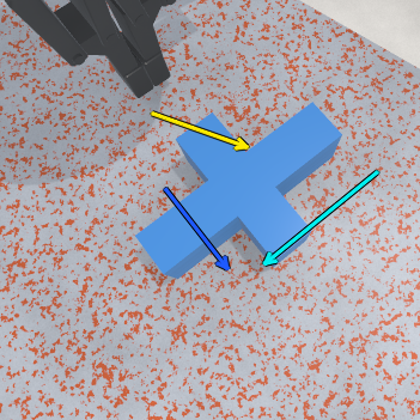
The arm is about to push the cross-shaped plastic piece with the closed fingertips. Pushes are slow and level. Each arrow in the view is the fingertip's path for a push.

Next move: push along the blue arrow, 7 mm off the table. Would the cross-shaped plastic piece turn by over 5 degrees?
Yes
